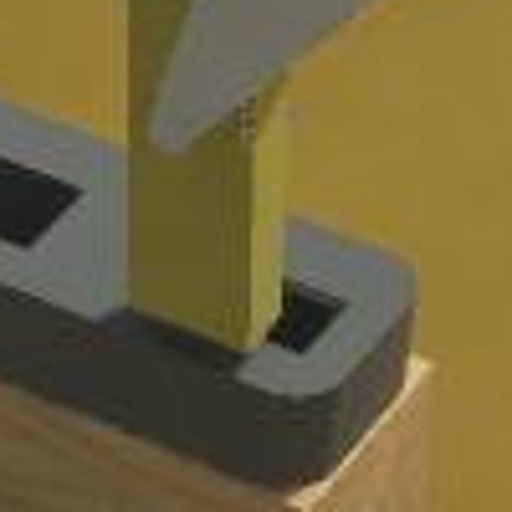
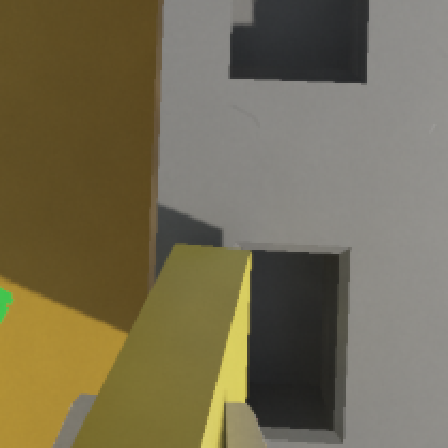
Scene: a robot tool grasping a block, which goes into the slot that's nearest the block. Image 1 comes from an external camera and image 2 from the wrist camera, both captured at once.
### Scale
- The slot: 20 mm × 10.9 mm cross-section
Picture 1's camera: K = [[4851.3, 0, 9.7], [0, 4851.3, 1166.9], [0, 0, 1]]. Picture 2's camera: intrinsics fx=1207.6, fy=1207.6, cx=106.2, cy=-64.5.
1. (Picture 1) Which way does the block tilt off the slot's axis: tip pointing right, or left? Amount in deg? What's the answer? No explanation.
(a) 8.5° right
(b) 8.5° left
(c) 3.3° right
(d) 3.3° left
c
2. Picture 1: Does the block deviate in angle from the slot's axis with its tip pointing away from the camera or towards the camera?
Away
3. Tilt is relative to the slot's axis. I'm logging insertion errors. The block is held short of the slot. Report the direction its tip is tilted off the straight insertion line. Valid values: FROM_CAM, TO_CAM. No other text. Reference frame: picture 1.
FROM_CAM
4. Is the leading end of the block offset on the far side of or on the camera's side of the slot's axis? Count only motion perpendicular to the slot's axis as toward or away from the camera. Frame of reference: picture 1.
Camera's side
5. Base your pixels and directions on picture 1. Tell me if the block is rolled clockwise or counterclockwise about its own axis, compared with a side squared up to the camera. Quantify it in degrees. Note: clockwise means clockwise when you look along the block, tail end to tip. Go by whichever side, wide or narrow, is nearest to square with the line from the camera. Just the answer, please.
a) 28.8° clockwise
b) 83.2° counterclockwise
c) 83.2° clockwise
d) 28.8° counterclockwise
a
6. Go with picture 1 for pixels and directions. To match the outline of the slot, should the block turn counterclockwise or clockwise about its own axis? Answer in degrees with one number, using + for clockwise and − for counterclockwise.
0.0
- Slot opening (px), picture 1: (253, 299)
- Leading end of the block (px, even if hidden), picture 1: (204, 315)
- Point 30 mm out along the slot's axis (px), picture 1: (273, 106)
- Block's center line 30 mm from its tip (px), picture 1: (207, 137)
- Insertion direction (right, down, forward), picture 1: [-0.05, 0.66, 0.75]
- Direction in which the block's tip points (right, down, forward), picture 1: [0.02, 0.58, 0.81]
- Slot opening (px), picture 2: (288, 342)
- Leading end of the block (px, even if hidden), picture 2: (210, 323)
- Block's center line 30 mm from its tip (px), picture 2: (177, 431)
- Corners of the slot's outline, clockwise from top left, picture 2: (243, 251), (340, 256), (334, 434), (237, 428)
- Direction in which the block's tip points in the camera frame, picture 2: [0.18, 0.01, 0.98]
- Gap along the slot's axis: 2.2 mm
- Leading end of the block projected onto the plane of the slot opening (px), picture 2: (210, 317)
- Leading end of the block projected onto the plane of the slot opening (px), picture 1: (203, 328)
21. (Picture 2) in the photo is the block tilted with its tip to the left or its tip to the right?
right
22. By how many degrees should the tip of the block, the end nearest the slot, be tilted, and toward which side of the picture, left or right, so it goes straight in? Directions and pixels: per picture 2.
6.8° to the left
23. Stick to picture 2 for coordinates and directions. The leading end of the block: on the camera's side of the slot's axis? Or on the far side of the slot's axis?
Camera's side
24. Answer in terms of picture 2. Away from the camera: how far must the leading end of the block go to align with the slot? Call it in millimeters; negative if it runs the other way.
4.2
